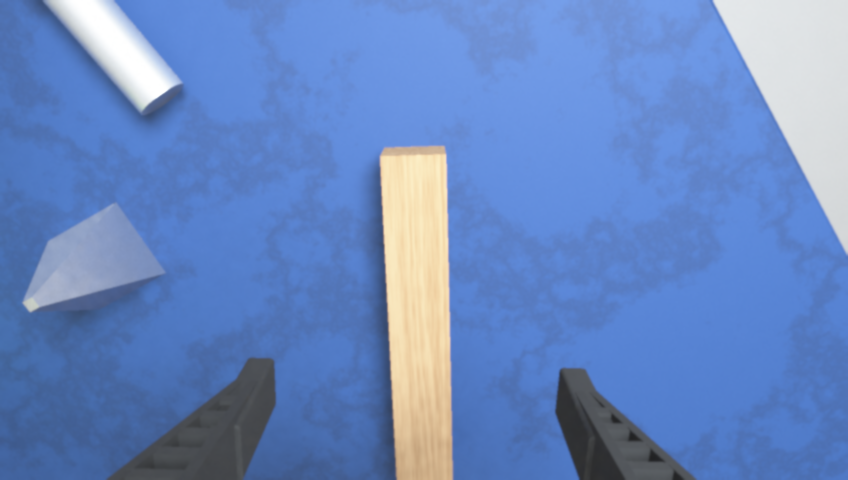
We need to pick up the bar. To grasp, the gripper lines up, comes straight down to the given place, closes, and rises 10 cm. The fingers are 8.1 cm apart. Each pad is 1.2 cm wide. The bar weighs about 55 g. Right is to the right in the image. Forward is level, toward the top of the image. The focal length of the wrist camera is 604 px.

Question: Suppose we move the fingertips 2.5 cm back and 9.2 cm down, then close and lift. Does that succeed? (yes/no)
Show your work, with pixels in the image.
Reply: Open fingertips: [329, 325] and [511, 331]
Their height above the table: 1.1 cm
Way in: clear.
The fingers overlap it by 1.3 cm from their tips.
Width at the pads: 2.5 cm
Once gripped, the pads press on it head-on.
Weight: about 55 g
Center of mass: [419, 320], 0.4 cm horizontally from the middle of where it's gripped
The pads can hold that.
Answer: yes
